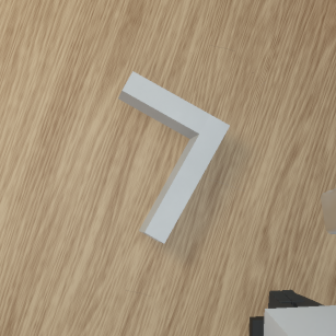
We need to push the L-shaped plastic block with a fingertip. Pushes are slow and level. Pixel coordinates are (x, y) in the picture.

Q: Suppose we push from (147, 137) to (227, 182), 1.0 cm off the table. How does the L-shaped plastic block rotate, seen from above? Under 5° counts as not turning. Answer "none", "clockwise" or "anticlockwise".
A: none
